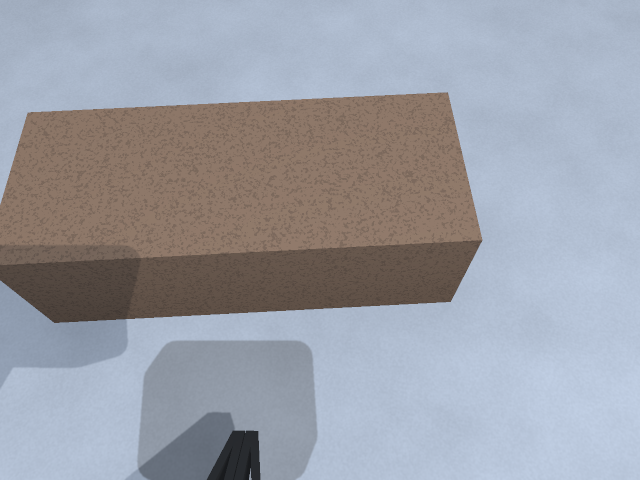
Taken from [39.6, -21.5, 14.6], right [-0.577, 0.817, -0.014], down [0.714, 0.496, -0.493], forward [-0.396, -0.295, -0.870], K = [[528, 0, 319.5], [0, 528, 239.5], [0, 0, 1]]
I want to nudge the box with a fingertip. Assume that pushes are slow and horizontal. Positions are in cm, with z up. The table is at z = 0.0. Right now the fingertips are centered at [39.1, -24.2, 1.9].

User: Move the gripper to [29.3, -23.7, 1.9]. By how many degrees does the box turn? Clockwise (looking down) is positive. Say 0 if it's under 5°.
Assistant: -23

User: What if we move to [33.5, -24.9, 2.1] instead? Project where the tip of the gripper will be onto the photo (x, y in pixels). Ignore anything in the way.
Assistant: [353, 246]
